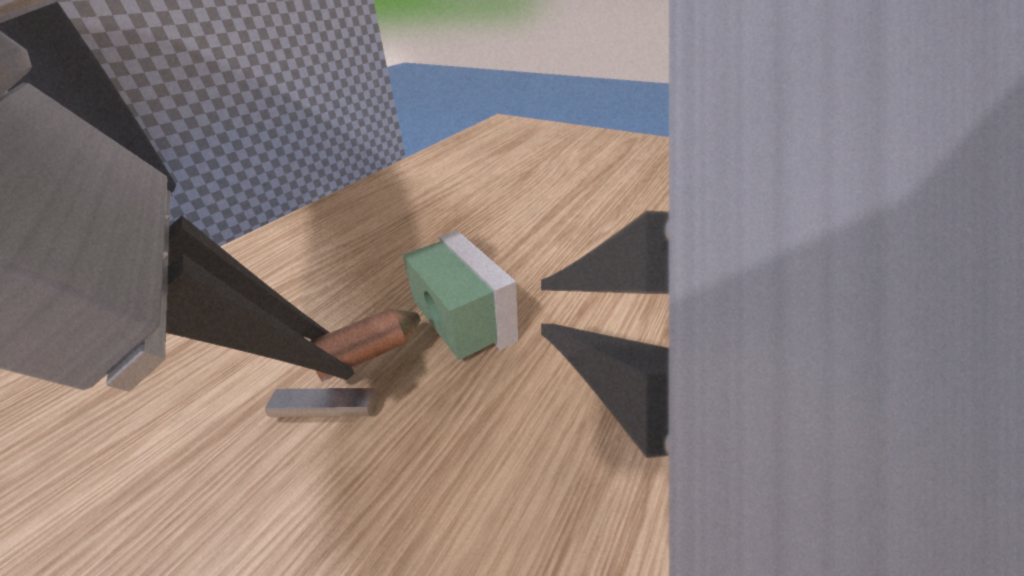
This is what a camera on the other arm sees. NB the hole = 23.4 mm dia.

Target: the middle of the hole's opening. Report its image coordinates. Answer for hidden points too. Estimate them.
[432, 308]
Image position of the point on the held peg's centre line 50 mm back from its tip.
[335, 353]
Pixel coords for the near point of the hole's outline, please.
[436, 306]
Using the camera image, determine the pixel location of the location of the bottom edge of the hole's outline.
[440, 325]
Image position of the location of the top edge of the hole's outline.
[424, 291]
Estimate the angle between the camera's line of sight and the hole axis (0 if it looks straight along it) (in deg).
77°
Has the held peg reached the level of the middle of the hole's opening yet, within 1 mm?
no
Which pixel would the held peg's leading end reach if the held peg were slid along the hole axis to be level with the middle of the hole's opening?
[433, 310]
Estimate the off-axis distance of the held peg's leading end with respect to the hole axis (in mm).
1.3 mm
